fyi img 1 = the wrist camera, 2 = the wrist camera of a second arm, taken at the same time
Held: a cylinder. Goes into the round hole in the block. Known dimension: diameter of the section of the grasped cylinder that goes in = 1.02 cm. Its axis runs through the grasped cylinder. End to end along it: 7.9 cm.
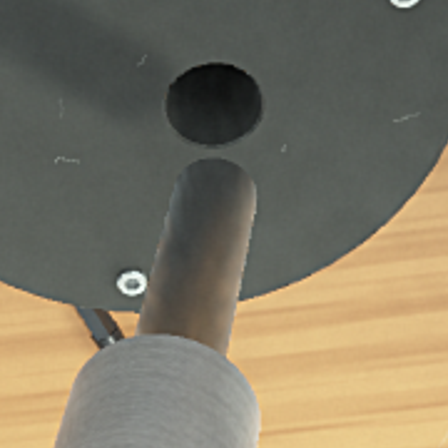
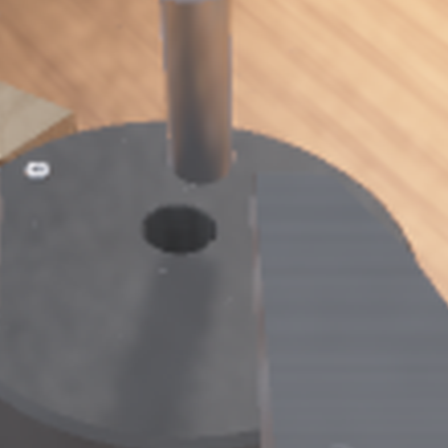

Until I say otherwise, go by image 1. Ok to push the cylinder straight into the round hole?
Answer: No. Swing the cylinder's back end 8 deg right and 9 deg farther from the camera, pivoting on its leading end. Move the cylinder 3.4 mm closer to the camera. Then slide it straight in.
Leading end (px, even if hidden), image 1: [215, 193]
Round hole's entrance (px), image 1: [213, 106]
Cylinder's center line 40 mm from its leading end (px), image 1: [171, 384]
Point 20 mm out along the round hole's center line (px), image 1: [219, 209]
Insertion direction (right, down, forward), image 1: [0.00, -0.78, 0.63]
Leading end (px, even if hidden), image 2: [201, 162]
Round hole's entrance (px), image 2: [179, 228]
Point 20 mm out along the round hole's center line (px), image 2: [183, 130]
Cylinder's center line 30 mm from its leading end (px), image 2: [196, 30]
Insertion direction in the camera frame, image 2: [-0.02, 0.75, 0.66]
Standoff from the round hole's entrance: 12.7 mm
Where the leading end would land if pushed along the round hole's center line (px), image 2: [197, 223]
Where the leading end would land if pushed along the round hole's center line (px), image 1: [212, 129]
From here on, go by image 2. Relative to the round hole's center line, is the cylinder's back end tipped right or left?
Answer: Left
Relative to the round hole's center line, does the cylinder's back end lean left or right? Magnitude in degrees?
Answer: Left, 4 deg
